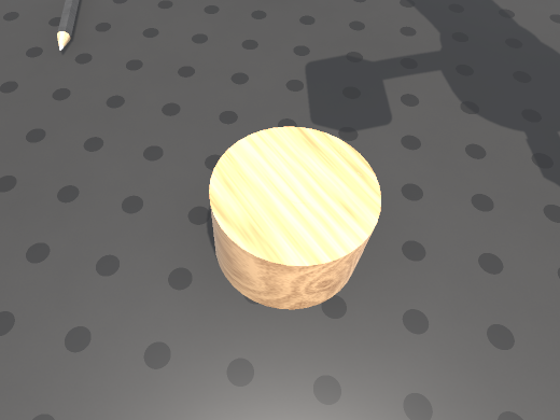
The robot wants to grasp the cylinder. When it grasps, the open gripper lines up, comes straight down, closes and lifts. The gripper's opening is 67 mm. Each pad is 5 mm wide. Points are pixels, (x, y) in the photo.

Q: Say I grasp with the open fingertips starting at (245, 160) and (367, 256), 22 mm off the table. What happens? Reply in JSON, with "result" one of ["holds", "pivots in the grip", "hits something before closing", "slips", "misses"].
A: {"result": "holds"}
